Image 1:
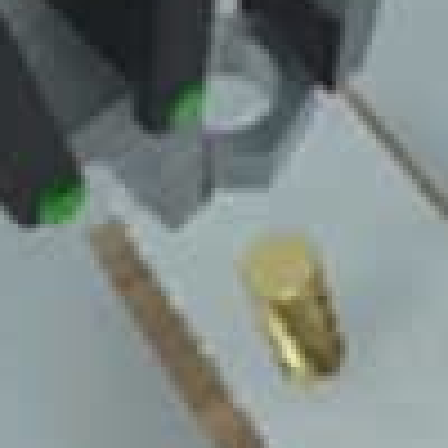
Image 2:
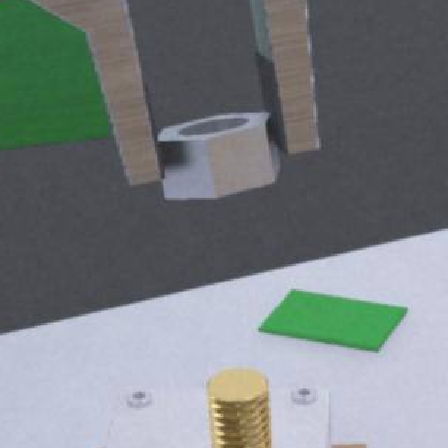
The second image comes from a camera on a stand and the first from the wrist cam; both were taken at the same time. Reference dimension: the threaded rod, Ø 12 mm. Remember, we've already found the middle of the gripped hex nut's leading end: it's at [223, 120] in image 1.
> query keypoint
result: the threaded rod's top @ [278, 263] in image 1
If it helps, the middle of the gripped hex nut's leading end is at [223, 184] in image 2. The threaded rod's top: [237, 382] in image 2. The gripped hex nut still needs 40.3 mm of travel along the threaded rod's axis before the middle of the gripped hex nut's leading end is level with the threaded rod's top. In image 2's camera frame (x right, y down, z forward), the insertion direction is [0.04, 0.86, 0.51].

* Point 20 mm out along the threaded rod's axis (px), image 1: [253, 198]
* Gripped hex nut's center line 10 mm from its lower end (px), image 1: [224, 82]
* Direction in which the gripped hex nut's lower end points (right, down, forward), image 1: [-0.03, 0.49, 0.87]
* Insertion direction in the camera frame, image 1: [0.19, 0.57, 0.80]
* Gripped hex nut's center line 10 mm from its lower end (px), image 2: [213, 127]
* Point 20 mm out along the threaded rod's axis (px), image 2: [230, 288]
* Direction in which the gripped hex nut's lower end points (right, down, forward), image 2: [0.16, 0.93, 0.32]
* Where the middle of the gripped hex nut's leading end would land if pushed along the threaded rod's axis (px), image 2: [238, 382]
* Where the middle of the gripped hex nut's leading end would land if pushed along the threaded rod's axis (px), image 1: [278, 265]

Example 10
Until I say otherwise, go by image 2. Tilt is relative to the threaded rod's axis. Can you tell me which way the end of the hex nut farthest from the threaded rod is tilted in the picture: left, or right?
Left

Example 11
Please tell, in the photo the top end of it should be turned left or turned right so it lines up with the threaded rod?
right

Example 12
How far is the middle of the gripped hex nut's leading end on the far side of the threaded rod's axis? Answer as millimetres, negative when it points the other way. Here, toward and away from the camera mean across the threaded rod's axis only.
0.3

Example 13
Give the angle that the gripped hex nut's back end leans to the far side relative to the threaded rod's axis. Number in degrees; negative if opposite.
12.3

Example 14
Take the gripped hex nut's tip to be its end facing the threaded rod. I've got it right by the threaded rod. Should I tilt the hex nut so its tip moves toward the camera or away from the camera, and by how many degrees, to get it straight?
Tip away from the camera, 12.3°

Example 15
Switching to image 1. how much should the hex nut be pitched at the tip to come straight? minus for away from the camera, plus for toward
+9.7°

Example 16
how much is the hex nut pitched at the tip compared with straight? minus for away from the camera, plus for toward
-9.7°
